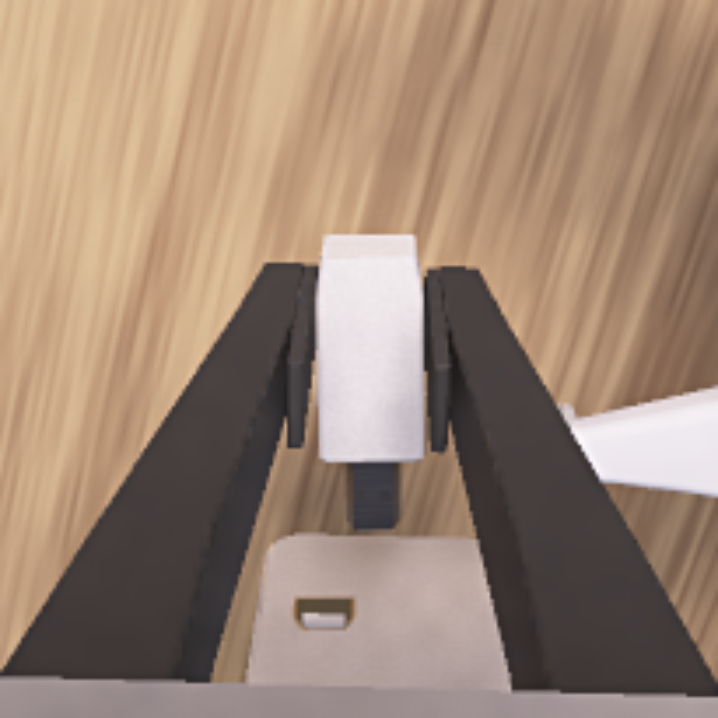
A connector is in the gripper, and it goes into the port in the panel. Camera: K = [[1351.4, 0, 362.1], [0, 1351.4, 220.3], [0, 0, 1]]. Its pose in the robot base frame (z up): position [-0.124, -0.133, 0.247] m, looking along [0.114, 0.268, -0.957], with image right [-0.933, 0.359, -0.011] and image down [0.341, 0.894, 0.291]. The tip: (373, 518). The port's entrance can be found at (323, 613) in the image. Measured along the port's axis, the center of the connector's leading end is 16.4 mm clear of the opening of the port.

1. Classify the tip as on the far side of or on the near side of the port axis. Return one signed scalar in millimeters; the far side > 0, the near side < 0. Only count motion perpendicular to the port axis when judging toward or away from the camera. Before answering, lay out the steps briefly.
Tip at (373, 518), port at (323, 613)
Gap along the axis ≈ 16.4 mm
Pushed straight in, it lands at (371, 615)
Its miss has a component of 1.5 px to the near side
Scale that way ≈ 3.8 px/mm
Offset = 1.5 / 3.8 = 0.4 mm
=> -0.4
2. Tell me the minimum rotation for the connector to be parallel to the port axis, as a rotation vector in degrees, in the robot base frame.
[0, 0, -2]
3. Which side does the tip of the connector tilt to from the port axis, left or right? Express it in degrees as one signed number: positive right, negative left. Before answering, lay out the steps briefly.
Tip at (373, 518)
30 mm back along its center line: (370, 327)
If it were straight, that would be at (379, 327)
The difference has a component of 8.8 px left
At about 7.14 px/mm, that's 8.8 / 7.14 = 1.2 mm
Its rear end leans asin(1.2 / 30) = 2° that way, so its tip points right
=> 2
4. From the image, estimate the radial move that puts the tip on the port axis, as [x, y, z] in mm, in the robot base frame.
[6.6, -2.7, -0.3]
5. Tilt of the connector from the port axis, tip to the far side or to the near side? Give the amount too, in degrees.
0°
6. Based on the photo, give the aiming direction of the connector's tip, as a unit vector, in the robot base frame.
[0.34, 0.94, 0.00]
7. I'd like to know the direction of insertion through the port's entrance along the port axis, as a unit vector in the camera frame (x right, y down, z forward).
[-0.02, 0.96, 0.29]
